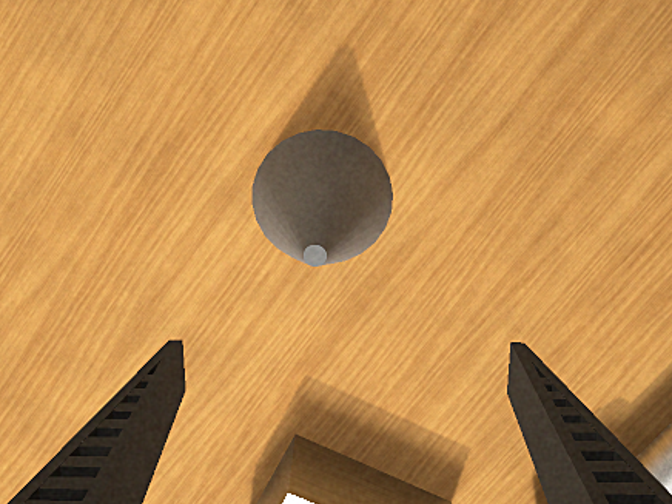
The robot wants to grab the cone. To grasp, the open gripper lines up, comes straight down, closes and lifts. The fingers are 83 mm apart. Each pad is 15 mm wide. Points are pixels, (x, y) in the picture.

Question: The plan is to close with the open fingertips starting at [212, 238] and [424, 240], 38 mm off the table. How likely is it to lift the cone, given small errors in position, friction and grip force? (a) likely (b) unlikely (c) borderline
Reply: a
